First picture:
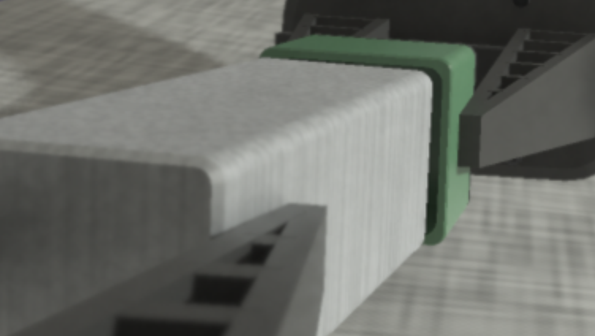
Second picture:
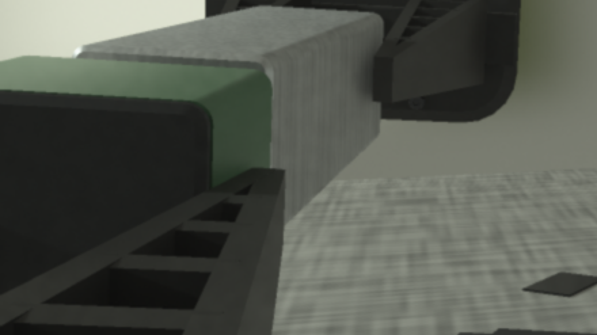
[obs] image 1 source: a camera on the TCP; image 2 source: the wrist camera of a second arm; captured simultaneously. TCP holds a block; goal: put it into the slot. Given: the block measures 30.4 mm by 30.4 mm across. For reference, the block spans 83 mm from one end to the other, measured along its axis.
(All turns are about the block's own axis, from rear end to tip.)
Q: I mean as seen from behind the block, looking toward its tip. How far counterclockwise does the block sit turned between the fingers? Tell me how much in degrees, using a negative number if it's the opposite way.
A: 0
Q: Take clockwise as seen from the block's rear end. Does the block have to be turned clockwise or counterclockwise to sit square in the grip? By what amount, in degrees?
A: 0°
